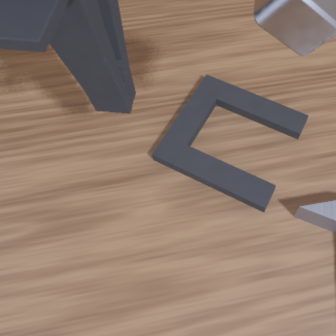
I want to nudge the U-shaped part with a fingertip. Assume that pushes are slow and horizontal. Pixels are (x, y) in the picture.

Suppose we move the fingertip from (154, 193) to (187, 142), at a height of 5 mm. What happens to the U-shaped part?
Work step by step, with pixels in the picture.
In the picture, it goes mostly up.
The center of mass is at (224, 133).
The push's line passes left of the center of mass.
Pushing up, left of the center of mass, turns it clockwise.
Answer: It slides, and turns clockwise by about 15° (seen from above).
